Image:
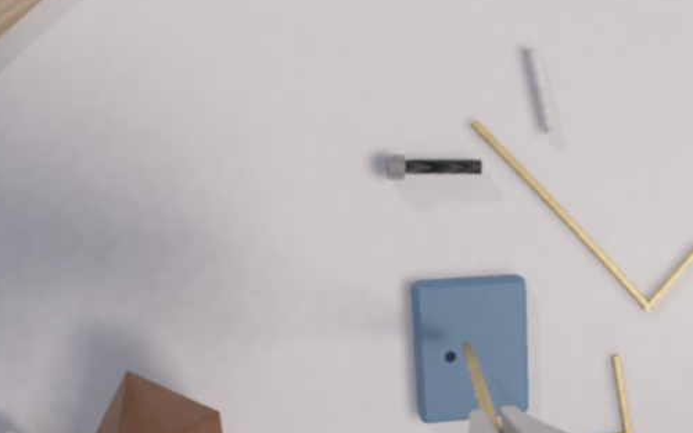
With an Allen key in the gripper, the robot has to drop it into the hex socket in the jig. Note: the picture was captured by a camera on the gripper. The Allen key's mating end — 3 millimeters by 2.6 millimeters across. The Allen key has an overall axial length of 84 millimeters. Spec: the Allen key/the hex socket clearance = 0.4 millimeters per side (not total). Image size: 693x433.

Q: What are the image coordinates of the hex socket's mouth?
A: (450, 356)
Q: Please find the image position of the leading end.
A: (466, 345)
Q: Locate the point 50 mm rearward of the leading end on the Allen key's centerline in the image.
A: (484, 400)
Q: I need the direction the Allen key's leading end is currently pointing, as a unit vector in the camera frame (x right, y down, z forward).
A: [-0.07, -0.17, 0.98]
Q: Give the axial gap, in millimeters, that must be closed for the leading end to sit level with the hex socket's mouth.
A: 8.4 mm
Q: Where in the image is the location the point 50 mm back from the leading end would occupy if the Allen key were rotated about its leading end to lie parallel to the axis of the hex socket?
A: (507, 395)
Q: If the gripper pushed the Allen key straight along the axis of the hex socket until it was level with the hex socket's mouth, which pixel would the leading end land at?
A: (461, 339)
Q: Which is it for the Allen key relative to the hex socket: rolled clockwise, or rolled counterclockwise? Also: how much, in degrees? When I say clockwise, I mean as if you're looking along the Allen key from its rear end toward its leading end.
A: Can't tell exactly from this view: somewhere between 4.0° clockwise and 29.0° counterclockwise. A closer look or another angle would help.
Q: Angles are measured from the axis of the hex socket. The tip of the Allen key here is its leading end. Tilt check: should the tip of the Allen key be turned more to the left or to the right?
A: left
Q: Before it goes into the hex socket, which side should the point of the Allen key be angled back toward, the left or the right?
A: It should be angled back toward the left.
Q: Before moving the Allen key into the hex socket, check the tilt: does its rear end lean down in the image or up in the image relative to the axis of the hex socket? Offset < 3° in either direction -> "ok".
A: ok
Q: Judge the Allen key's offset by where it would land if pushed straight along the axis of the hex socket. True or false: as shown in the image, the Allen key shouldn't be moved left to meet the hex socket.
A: False
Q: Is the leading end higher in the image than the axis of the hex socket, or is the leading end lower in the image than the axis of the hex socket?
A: higher
